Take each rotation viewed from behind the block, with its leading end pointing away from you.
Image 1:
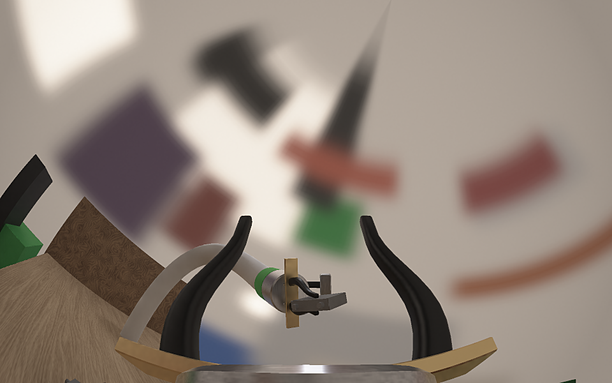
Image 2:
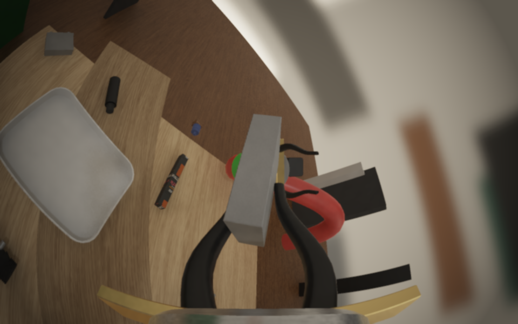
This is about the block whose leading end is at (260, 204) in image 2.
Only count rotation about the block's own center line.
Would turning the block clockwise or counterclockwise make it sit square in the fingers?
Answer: Counterclockwise
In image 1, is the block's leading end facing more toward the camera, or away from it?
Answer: Toward
